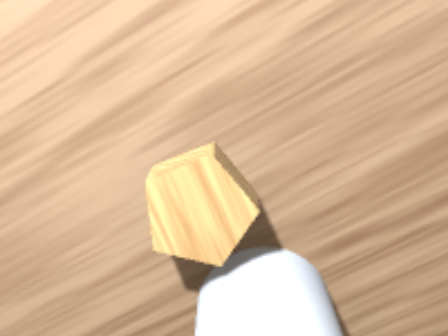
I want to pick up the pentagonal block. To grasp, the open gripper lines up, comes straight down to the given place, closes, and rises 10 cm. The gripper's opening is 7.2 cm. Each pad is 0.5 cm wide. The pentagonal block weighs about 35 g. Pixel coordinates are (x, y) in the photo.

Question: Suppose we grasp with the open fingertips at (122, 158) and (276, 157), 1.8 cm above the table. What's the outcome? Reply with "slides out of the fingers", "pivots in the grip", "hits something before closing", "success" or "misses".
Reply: slides out of the fingers
